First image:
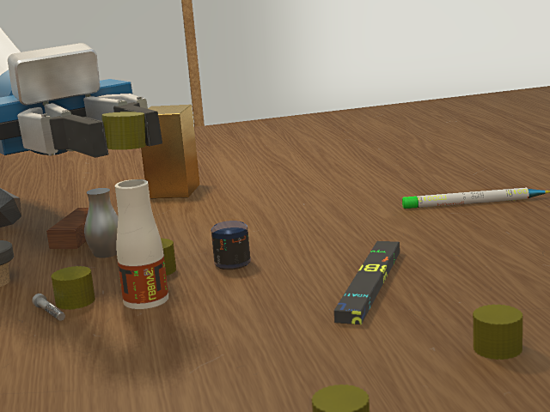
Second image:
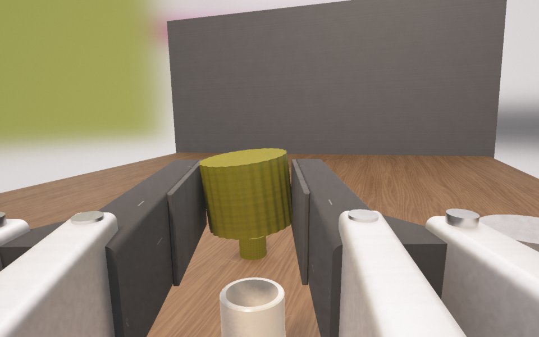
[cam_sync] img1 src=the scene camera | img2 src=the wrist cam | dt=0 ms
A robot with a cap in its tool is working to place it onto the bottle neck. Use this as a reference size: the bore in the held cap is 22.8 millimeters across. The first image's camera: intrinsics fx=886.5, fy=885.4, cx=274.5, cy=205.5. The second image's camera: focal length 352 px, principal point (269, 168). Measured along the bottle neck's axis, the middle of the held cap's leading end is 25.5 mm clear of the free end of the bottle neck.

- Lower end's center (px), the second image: (252, 221)
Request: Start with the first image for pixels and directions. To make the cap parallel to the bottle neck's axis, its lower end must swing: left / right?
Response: Right
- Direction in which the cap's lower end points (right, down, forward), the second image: [0.12, 0.97, 0.21]
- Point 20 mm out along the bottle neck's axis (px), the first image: (127, 154)
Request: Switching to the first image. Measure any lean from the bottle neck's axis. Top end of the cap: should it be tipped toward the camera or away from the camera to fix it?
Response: toward
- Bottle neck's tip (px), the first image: (131, 183)
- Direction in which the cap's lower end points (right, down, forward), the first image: [0.01, 0.98, 0.21]
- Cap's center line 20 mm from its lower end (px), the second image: (243, 162)
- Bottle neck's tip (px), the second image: (252, 292)
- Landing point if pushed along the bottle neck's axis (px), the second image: (254, 294)
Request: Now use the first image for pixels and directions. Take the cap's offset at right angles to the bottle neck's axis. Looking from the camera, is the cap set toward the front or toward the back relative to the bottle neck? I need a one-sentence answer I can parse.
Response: It is set toward the back.
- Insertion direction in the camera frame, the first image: [0.07, 0.95, 0.29]
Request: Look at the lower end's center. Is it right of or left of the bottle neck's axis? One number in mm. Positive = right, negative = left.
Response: -1.3
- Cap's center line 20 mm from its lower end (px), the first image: (123, 116)
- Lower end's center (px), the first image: (124, 146)
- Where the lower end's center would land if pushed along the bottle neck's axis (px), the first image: (129, 183)
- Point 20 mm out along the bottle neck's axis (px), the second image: (250, 236)
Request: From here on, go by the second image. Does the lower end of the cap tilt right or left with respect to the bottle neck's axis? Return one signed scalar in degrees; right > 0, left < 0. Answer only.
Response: 6
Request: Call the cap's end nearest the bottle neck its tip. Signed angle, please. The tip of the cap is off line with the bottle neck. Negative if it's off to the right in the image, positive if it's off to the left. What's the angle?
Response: -6°
